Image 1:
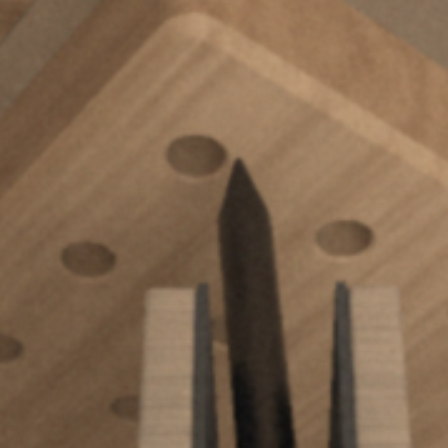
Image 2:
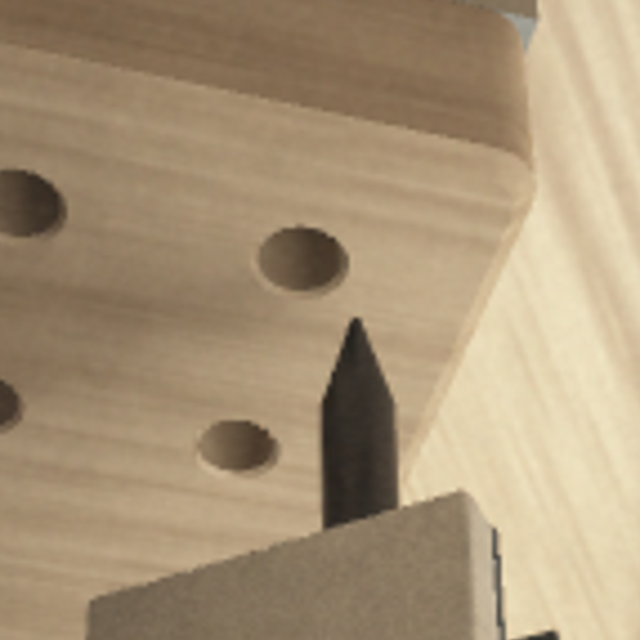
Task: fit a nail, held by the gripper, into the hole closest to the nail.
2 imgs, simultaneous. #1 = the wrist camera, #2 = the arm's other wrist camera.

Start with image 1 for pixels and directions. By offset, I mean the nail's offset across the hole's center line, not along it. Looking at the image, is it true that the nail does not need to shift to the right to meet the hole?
Yes

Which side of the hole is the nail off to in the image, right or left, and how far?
Right, 3.5 mm

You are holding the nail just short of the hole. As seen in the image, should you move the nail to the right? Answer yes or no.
No

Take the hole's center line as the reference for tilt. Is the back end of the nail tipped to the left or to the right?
right

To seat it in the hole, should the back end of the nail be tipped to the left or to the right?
left

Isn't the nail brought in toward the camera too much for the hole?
Yes

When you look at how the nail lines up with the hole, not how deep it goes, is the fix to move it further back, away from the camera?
Yes
